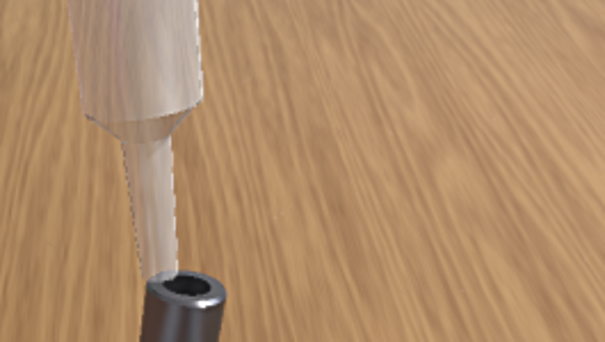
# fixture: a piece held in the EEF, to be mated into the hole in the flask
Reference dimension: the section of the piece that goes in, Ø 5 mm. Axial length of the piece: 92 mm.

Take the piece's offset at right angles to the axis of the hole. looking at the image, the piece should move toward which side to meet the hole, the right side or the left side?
the right side

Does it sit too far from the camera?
No.

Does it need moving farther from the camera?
Yes.

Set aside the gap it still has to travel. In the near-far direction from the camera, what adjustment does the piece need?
Move it farther from the camera.

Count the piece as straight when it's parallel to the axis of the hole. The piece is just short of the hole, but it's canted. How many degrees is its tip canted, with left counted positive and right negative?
-12°
